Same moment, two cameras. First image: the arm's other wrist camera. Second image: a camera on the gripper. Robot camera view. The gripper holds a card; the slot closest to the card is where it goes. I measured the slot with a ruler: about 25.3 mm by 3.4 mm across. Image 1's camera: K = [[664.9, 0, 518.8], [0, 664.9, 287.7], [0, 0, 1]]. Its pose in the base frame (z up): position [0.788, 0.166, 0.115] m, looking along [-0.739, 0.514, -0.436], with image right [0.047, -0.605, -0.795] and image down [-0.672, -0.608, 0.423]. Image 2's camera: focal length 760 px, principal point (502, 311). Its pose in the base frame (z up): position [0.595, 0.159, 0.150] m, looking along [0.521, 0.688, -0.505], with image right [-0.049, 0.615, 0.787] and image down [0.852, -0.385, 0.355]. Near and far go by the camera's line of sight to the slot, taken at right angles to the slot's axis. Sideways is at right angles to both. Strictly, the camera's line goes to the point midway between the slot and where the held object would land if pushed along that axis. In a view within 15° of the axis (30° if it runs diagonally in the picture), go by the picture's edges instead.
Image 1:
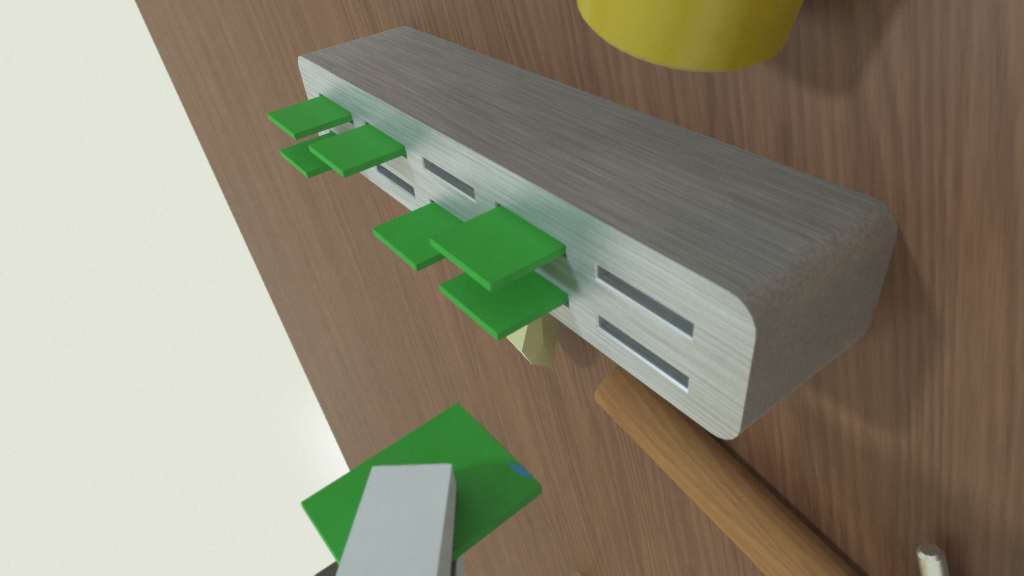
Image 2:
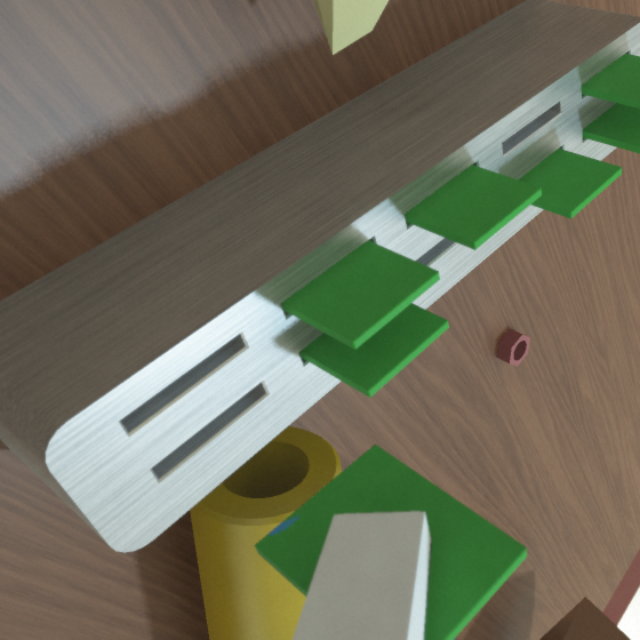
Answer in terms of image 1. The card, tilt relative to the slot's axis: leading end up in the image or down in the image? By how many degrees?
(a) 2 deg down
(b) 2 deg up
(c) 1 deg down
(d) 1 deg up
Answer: b
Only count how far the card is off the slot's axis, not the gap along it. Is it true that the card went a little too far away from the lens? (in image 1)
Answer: No
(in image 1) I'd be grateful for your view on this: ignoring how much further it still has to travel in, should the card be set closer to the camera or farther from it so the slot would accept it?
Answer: farther
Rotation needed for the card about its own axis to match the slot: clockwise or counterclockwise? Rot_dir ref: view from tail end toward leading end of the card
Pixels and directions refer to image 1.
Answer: Counterclockwise
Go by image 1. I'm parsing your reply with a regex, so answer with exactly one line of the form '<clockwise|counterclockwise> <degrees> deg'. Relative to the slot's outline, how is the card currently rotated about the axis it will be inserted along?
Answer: clockwise 3 deg
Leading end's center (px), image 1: (498, 444)
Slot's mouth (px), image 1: (639, 350)
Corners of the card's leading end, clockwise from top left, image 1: (458, 401), (542, 485), (542, 492), (459, 409)
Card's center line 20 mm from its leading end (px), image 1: (401, 512)
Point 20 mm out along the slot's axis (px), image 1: (564, 399)
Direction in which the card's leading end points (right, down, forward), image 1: [0.77, -0.44, 0.46]
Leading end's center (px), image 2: (318, 495)
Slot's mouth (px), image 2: (188, 382)
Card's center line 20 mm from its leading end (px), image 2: (409, 565)
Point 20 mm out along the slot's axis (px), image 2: (257, 430)
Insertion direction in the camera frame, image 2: [-0.79, -0.35, 0.51]
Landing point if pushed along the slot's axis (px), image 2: (182, 397)
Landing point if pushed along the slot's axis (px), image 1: (647, 347)
